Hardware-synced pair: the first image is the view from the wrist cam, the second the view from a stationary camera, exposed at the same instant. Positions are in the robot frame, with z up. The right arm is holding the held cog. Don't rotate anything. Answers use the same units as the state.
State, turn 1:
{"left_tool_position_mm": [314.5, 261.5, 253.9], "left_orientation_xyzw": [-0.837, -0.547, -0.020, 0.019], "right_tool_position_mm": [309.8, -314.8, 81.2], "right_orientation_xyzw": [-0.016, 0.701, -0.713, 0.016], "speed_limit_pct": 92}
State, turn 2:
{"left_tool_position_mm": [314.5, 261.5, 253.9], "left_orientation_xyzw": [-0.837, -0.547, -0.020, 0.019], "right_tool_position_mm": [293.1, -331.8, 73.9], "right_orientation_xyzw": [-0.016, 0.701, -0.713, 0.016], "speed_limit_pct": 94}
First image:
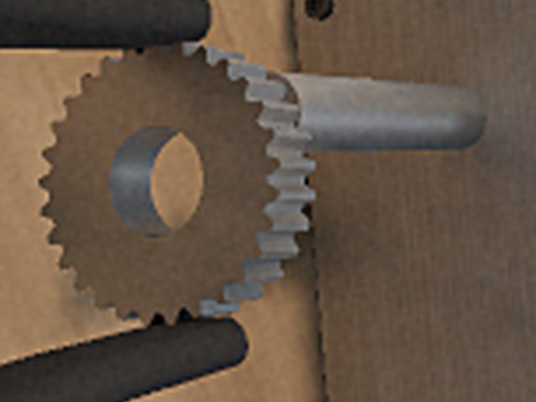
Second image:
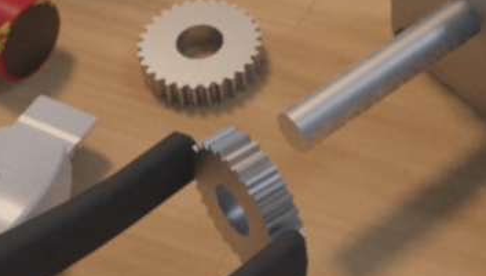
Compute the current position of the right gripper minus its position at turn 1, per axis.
[-16.7, -17.0, -7.3]

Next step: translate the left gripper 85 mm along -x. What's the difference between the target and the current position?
[-85.0, 0.0, 0.0]
